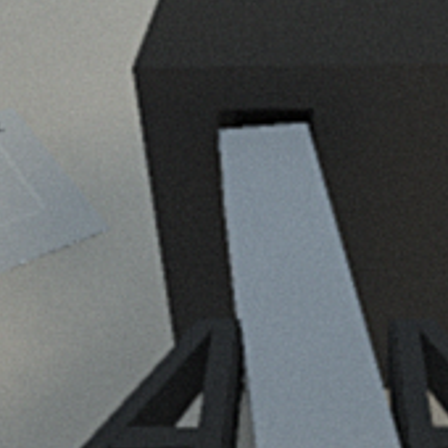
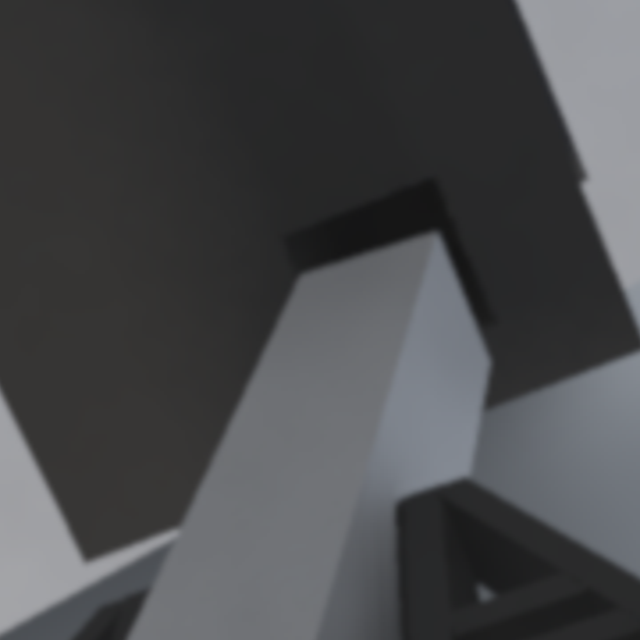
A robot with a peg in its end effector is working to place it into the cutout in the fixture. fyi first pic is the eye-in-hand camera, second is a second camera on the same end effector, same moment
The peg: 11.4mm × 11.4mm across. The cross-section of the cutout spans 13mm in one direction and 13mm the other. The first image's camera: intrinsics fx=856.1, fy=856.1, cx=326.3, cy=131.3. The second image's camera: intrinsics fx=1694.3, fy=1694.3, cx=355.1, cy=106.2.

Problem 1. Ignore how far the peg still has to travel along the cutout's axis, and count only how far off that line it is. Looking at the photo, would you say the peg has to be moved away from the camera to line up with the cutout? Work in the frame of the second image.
No
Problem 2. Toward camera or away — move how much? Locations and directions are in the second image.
1.3 mm toward the camera.
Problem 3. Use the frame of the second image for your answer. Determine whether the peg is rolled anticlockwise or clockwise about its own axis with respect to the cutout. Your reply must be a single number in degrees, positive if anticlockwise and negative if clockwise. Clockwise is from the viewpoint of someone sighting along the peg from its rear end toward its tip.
-1
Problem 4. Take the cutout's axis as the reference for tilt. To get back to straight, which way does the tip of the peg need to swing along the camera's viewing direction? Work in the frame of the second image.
Away from the camera
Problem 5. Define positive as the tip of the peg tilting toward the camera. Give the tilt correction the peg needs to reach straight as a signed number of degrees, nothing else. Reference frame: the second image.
-4
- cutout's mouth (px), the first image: (266, 150)
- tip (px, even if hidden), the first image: (264, 161)
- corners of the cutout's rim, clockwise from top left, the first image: (216, 111), (312, 109), (314, 187), (223, 188)
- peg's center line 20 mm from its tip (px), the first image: (282, 256)
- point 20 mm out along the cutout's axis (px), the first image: (258, 242)
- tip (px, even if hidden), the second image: (396, 316)
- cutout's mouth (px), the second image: (388, 280)
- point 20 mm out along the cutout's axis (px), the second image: (389, 373)
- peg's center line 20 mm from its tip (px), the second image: (356, 440)
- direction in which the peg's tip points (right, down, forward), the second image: [0.15, -0.30, 0.94]
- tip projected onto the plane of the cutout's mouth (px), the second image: (395, 295)
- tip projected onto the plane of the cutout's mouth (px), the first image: (266, 141)
